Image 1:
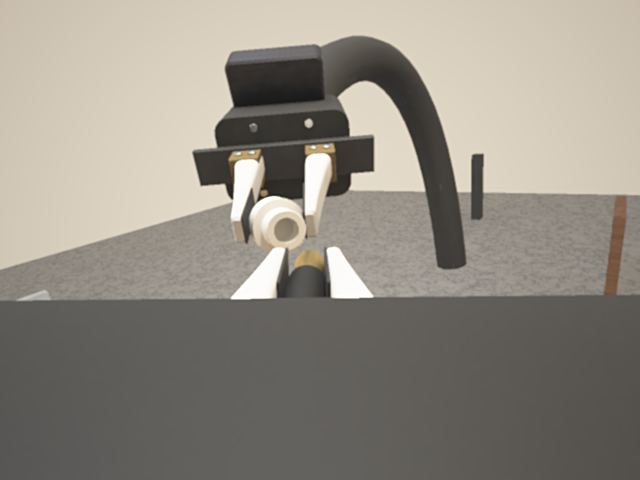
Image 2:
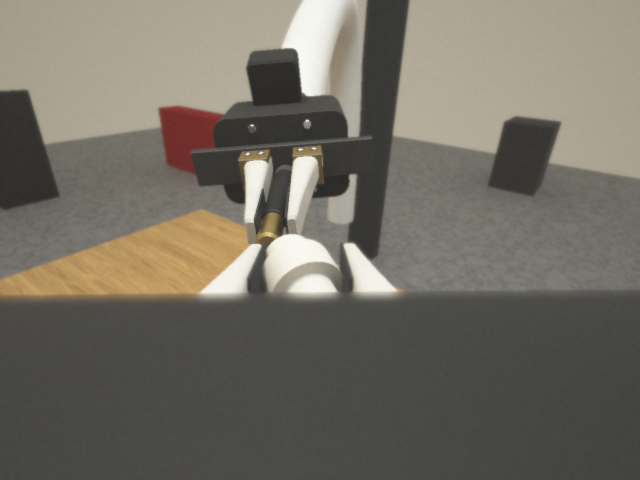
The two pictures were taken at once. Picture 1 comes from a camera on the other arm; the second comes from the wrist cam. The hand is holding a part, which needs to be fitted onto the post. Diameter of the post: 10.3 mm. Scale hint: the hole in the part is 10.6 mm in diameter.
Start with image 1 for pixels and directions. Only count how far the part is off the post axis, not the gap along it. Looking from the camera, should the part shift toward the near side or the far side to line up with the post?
Far side
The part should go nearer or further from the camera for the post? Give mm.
Further, 3 mm.
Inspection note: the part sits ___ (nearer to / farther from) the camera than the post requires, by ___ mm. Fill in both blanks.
Nearer to, 3 mm
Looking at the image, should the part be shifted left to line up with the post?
No
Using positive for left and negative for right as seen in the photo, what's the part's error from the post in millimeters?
+13 mm
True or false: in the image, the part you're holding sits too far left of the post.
True
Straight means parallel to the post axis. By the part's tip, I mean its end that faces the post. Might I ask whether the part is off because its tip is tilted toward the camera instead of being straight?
Yes
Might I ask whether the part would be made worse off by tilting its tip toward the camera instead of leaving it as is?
Yes
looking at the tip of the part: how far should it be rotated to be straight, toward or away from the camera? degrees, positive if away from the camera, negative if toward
+12°
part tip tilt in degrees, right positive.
18
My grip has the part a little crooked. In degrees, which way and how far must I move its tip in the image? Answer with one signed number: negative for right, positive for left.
18°
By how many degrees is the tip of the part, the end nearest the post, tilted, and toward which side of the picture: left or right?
18° to the right
